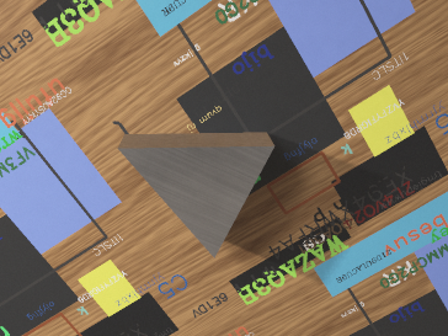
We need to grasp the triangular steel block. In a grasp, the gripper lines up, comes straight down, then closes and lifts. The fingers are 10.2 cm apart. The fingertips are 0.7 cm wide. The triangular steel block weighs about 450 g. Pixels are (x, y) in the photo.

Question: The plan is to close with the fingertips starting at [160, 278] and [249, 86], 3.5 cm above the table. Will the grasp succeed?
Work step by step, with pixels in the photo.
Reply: Way in: clear.
Between the pads: nothing. They close 0.7 cm short of it.
Answer: No.
